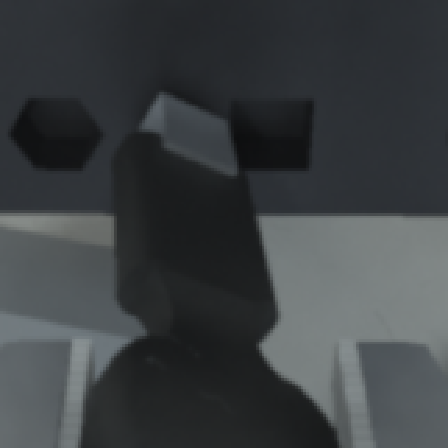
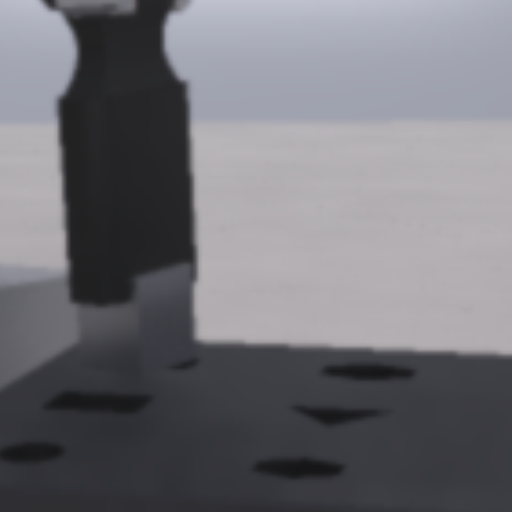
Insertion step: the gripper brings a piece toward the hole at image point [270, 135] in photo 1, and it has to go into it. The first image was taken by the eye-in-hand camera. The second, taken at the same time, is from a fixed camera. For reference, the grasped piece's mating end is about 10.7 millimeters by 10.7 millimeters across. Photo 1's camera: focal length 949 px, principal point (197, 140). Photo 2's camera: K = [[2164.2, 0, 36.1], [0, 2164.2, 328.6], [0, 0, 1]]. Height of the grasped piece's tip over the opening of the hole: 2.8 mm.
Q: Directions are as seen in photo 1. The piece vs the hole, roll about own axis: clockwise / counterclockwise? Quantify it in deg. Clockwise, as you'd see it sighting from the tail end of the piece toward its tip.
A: 29 degrees clockwise
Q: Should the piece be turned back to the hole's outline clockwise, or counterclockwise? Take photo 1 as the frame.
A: counterclockwise
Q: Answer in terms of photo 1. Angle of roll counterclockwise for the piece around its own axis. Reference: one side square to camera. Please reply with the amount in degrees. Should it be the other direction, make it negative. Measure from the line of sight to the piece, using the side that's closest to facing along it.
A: -36
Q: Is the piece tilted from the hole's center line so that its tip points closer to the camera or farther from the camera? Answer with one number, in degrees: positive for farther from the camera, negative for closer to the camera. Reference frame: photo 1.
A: -3
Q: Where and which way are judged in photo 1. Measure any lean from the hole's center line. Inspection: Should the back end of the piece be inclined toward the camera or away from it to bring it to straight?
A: The back end should be inclined 3° toward the camera.
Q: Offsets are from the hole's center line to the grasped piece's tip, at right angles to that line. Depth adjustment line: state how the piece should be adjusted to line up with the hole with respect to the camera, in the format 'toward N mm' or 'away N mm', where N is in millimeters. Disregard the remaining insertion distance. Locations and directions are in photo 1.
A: away 2.8 mm
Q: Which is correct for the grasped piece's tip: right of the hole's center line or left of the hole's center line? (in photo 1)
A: Left
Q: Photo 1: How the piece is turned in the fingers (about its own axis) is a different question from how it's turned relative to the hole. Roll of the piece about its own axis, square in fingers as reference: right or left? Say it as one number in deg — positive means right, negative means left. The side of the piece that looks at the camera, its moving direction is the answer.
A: 29
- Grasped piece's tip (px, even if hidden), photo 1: (175, 133)
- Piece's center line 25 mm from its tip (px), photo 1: (191, 246)
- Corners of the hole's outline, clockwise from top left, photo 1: (230, 99), (314, 99), (309, 170), (228, 170)
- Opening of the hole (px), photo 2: (98, 402)
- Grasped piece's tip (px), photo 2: (138, 363)
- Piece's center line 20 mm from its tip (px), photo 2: (130, 211)
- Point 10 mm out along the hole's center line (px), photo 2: (99, 322)
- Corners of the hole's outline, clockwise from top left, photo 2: (38, 408), (63, 391), (157, 396), (135, 413)
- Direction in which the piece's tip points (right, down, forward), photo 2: [0.07, 0.97, 0.22]
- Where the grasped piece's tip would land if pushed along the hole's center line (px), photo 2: (138, 384)
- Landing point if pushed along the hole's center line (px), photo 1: (176, 123)
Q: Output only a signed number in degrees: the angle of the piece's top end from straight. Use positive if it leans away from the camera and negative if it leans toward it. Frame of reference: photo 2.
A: -5
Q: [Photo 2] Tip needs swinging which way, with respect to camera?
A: Toward the camera.
